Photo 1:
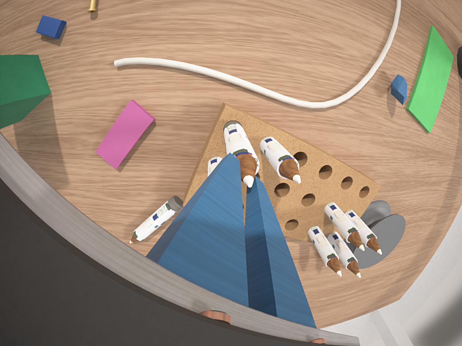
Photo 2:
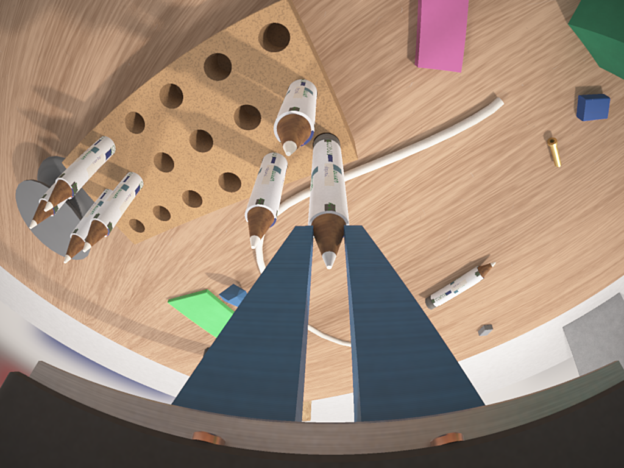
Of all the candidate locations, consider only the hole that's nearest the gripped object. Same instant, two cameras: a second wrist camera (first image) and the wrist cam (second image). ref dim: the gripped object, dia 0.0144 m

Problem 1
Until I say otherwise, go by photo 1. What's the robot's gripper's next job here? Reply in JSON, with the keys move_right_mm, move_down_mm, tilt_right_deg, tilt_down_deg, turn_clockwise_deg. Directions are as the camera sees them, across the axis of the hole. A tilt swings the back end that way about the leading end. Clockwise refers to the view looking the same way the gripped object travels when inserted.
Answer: {"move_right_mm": 0.1, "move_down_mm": 0.2, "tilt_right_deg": 2, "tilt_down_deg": -1, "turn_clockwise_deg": 0}
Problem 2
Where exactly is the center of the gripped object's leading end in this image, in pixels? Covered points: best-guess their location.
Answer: (232, 129)
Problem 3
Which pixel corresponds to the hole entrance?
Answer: (233, 130)
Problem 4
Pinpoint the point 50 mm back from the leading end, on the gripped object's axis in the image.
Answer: (240, 152)
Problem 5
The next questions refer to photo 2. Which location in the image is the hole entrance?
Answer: (326, 144)
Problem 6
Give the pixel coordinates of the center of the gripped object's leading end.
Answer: (326, 145)
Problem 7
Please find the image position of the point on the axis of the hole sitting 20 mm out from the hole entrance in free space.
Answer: (326, 163)
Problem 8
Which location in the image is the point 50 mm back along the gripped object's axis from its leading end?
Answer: (328, 197)
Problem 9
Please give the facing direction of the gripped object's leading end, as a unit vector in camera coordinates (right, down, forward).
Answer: [0.03, -0.67, 0.74]
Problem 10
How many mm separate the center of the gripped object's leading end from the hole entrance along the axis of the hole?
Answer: 0.4 mm
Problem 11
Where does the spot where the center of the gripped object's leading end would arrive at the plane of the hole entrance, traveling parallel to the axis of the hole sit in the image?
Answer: (326, 144)
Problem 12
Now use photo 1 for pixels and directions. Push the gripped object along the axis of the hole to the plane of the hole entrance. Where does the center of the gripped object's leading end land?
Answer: (232, 129)
